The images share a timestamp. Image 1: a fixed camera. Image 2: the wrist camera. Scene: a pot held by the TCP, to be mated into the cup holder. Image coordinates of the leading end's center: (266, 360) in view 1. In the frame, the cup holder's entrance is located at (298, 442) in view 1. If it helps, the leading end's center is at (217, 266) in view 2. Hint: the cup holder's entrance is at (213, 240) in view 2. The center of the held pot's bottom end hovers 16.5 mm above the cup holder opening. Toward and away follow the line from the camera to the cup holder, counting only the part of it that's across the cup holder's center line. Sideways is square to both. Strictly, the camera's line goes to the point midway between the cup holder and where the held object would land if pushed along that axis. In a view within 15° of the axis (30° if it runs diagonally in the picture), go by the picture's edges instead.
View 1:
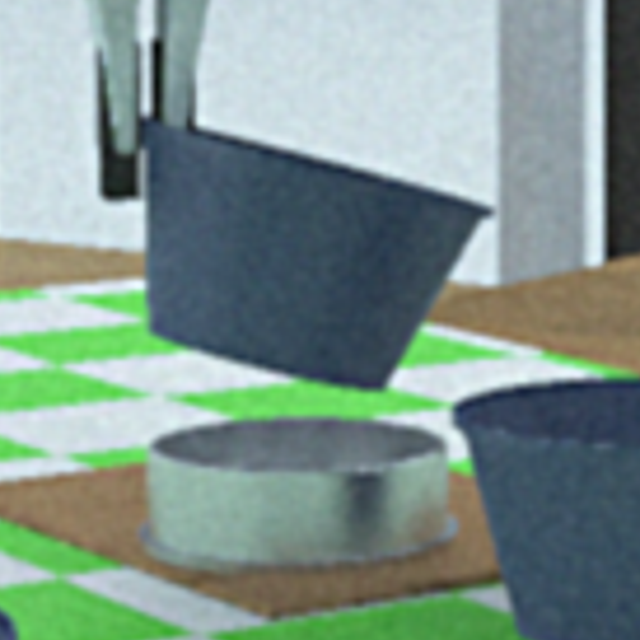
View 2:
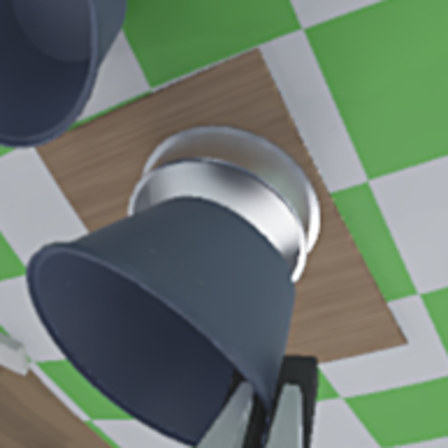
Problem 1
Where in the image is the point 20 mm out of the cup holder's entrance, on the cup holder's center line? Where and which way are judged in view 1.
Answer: (297, 337)

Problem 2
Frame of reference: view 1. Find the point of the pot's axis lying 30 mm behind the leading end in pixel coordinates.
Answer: (307, 203)

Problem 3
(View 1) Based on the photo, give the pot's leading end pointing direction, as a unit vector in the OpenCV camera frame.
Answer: [-0.26, 0.96, 0.05]

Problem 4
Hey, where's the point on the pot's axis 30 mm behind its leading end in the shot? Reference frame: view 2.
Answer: (156, 344)

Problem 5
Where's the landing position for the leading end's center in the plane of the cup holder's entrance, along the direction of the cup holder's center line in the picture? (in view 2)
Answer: (232, 230)

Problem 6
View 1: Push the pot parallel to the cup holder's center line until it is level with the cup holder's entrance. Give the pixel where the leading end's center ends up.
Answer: (267, 448)

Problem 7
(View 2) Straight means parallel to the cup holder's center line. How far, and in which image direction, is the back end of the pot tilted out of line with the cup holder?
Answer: 13° to the left

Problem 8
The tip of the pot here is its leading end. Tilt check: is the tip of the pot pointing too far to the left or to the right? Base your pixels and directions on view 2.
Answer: right

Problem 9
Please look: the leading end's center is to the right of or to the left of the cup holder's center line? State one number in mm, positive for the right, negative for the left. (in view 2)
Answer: 4

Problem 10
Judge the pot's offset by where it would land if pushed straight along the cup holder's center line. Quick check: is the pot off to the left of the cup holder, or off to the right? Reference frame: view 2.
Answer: It's off to the right.

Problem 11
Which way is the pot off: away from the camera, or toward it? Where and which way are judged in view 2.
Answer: toward

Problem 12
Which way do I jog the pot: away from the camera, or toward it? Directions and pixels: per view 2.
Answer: away

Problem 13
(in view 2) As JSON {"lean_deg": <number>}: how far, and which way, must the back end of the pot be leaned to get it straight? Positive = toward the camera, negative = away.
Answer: {"lean_deg": 8}

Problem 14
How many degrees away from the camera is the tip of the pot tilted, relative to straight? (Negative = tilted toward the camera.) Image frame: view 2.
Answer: -8°

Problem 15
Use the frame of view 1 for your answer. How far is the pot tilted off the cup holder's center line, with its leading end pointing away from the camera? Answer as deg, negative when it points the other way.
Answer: -4

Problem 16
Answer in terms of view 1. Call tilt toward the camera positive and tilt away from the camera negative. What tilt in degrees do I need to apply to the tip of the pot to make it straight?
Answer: -4°

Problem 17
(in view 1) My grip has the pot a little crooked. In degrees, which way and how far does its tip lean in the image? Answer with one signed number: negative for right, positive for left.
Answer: 15°

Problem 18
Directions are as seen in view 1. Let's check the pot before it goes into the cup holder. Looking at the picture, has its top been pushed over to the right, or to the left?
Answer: Right
